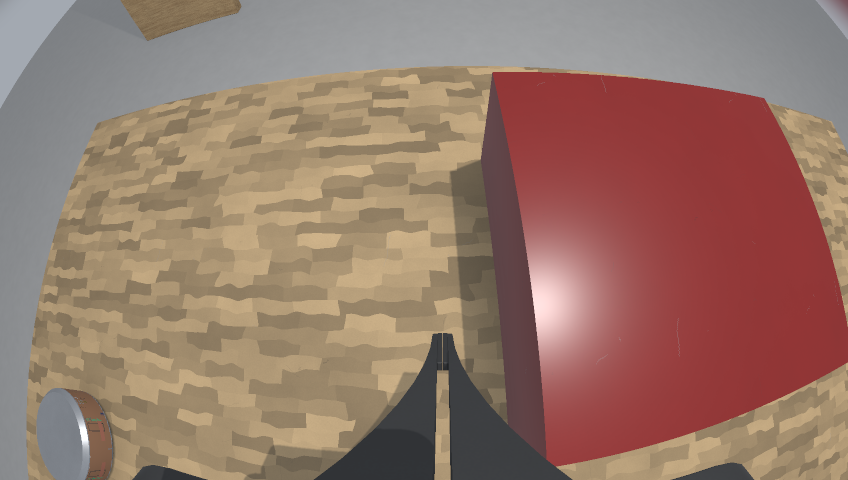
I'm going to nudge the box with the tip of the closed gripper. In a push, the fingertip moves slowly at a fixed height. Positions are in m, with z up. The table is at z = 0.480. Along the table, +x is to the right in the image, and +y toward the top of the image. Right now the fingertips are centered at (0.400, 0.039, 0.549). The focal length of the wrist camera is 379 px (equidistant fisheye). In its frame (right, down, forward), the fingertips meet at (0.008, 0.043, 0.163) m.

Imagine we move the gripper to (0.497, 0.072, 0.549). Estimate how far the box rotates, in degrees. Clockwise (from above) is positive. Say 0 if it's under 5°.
0

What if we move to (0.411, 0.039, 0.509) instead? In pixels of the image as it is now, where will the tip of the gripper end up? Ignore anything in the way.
(463, 345)

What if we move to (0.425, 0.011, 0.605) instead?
(530, 403)

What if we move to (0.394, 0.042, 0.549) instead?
(428, 330)

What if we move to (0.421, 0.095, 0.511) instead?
(477, 247)

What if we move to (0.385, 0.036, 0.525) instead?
(412, 349)

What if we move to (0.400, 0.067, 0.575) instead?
(441, 257)
